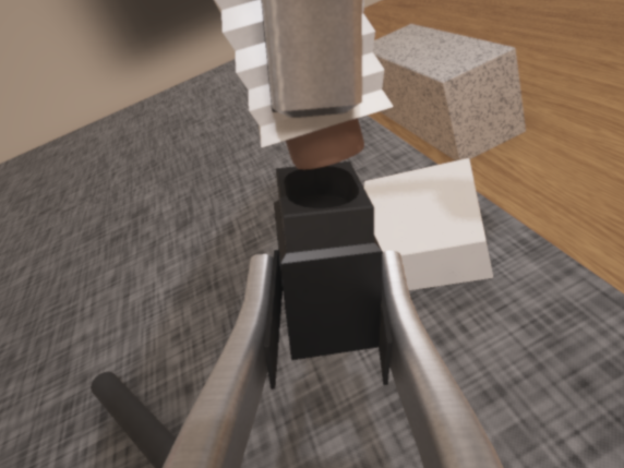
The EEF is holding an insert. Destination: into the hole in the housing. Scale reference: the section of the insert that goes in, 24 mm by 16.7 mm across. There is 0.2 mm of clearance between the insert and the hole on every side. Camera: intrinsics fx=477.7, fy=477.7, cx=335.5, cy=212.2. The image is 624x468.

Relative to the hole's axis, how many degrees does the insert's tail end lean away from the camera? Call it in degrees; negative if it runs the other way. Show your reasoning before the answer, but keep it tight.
If it were straight, the insert would be seen about 69° from end-on
It's seen about 78° from end-on
Its tail end leans 78 - 69 = 9° farther from the camera, so its leading end points closer to the camera
Answer: +9

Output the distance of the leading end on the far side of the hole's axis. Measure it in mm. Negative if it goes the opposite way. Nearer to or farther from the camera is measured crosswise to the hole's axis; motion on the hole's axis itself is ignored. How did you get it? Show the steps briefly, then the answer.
Leading end at (327, 154), hole at (320, 185)
Gap along the axis ≈ 8.0 mm
Pushed straight in, it lands at (328, 185)
Its miss has a component of 0.9 px closer to the camera
Scale that way ≈ 1.74 px/mm
Offset = 0.9 / 1.74 = 0.5 mm
Answer: -0.5

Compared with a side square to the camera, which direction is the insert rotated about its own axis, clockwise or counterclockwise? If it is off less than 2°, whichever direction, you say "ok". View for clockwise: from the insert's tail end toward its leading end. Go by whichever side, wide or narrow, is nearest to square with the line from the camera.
counterclockwise

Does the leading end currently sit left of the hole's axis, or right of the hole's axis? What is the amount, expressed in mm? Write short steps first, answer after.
Leading end at (327, 154), hole at (320, 185)
Gap along the axis ≈ 8.0 mm
Pushed straight in, it lands at (328, 185)
Its miss has a component of 8.3 px right
Scale that way ≈ 4.16 px/mm
Offset = 8.3 / 4.16 = 2.0 mm
Answer: right, 2.0 mm

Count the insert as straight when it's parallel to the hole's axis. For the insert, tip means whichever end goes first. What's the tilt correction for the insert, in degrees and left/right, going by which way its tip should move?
13° left

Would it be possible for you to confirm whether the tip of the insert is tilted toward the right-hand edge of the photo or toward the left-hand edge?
It is tilted toward the right-hand edge.
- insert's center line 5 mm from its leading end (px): (321, 133)
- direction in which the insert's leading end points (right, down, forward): [0.27, 0.91, 0.32]
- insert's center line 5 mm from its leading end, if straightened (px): (326, 133)
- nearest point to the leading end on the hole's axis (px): (318, 153)
